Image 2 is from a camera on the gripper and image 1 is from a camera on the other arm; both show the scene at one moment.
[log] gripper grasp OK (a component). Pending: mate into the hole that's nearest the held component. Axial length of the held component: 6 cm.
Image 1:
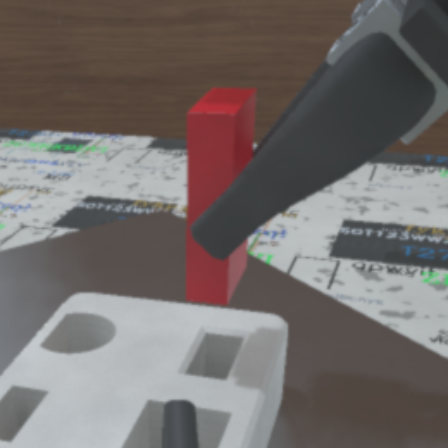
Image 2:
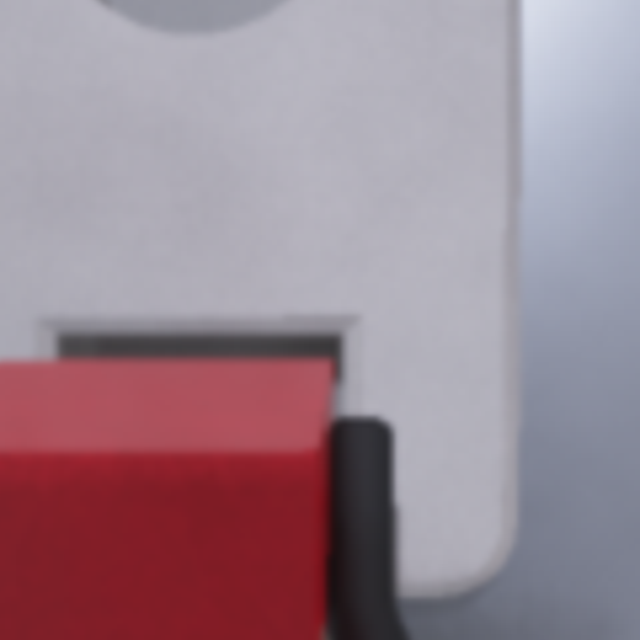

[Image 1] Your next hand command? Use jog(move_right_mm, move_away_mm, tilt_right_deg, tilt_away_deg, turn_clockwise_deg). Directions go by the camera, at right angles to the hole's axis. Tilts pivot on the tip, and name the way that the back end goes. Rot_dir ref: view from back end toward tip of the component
jog(0.1, 0.3, 0, 0, 0)
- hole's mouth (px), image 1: (215, 351)
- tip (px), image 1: (217, 283)
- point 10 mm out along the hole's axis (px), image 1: (216, 327)
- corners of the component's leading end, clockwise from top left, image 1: (208, 262), (246, 266), (227, 305), (186, 300)
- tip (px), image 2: (166, 434)
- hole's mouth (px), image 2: (198, 402)
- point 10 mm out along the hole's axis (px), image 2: (189, 413)
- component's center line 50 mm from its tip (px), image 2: (70, 539)
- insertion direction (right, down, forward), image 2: [0.01, -0.13, 0.99]
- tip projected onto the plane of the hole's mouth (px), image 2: (196, 402)
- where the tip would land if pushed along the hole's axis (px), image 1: (215, 351)
